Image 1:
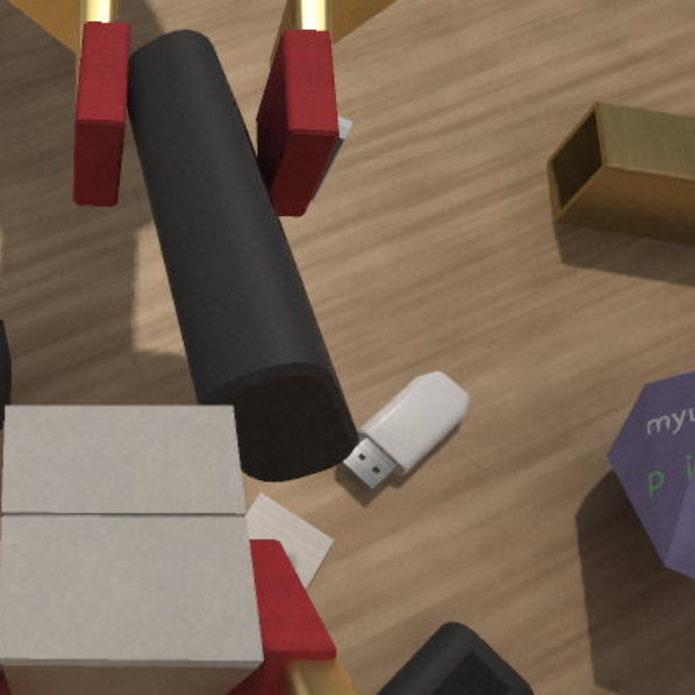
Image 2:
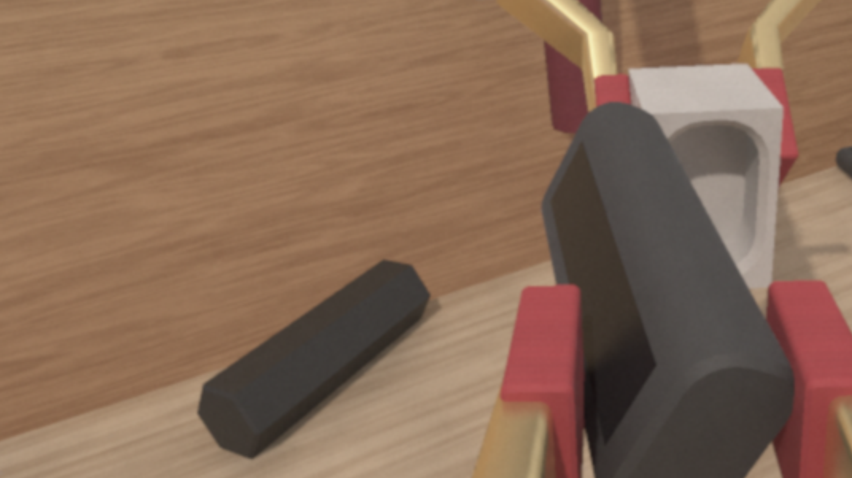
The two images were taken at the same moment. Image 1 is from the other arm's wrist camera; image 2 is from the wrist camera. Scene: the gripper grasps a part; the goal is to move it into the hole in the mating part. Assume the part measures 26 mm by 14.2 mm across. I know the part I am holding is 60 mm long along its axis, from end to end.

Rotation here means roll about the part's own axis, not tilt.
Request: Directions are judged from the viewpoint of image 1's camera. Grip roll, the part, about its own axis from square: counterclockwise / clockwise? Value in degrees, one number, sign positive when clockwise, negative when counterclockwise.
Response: -28.2
